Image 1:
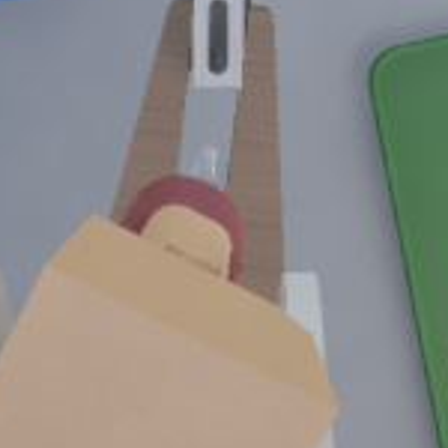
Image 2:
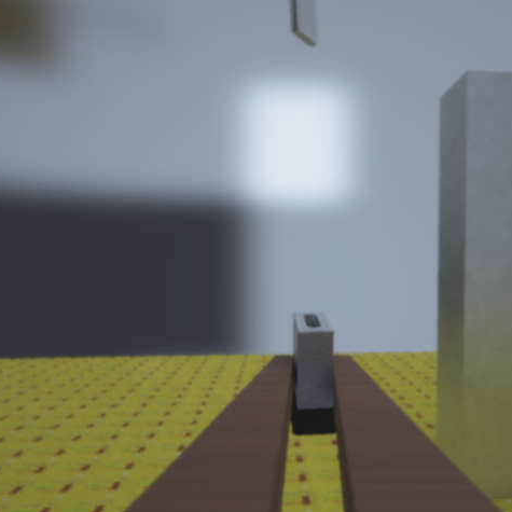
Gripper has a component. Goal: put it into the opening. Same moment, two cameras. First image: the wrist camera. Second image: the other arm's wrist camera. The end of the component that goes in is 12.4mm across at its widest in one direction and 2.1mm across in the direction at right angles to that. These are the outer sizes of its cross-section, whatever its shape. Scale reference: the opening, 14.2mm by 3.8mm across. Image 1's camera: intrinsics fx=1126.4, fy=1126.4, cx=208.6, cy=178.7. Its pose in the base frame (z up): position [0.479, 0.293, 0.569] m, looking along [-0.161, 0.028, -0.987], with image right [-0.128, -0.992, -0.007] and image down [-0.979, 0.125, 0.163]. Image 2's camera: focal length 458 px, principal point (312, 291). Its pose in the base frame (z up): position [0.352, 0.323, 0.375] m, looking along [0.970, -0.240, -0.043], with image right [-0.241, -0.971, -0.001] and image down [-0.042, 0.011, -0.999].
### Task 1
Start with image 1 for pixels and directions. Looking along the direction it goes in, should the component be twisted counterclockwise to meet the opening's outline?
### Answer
Yes.
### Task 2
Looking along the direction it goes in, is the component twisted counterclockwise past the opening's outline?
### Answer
No.
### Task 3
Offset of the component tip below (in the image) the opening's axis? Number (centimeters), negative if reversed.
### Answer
0.6
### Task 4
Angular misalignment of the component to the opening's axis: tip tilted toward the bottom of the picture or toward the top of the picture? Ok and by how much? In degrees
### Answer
0°
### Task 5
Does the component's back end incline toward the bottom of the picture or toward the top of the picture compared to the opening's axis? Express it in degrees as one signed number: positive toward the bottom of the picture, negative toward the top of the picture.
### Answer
0
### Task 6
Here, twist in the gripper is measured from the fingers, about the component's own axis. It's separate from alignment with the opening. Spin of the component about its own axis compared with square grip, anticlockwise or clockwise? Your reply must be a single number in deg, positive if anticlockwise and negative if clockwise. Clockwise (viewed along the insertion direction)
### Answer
-26
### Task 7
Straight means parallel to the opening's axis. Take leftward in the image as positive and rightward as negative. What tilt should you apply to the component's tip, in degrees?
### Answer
3°
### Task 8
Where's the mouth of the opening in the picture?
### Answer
(218, 36)
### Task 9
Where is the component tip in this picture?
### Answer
(191, 187)
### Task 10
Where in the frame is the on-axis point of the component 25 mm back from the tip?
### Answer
(172, 261)
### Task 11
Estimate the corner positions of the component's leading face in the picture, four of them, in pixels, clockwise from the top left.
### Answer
(205, 145), (218, 152), (177, 228), (164, 221)
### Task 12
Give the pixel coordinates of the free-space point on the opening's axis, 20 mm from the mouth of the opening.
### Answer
(216, 59)
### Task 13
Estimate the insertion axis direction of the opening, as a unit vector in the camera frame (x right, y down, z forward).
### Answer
[0.02, -0.31, 0.95]
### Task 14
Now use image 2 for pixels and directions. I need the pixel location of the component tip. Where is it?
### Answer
(304, 38)
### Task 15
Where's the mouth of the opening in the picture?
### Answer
(311, 320)
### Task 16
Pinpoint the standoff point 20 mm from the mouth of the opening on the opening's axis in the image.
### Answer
(312, 246)
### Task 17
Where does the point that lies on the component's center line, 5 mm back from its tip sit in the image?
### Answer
(303, 14)
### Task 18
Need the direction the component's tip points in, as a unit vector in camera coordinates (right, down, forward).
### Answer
[0.04, 0.98, 0.19]
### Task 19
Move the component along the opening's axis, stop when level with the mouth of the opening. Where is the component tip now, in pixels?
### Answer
(304, 327)
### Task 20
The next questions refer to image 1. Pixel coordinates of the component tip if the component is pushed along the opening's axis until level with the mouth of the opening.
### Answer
(204, 71)
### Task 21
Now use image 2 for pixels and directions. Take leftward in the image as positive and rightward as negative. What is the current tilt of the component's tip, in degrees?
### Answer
-3°
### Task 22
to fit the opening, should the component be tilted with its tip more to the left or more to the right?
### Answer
left
